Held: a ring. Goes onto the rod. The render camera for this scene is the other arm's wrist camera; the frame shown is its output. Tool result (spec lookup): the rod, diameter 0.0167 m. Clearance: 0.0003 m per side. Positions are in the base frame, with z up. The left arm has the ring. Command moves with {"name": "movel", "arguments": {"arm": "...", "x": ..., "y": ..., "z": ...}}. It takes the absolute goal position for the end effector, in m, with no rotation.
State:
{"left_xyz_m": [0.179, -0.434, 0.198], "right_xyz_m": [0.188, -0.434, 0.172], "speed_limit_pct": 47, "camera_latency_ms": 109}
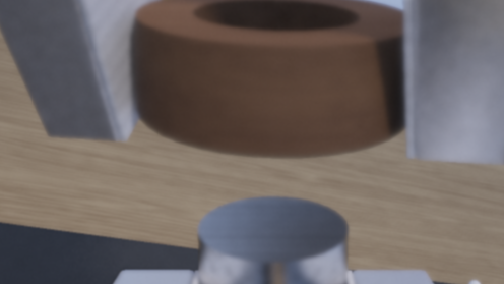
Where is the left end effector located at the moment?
[0.179, -0.434, 0.198]
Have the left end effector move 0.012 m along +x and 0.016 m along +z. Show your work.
Now at [0.179, -0.434, 0.198]
Move by [0.012, 0.000, 0.016]
x: 0.179 + 0.012 = 0.191
y: -0.434 + 0.000 = -0.434
z: 0.198 + 0.016 = 0.214
Answer: {"name": "movel", "arguments": {"arm": "left", "x": 0.191, "y": -0.434, "z": 0.214}}
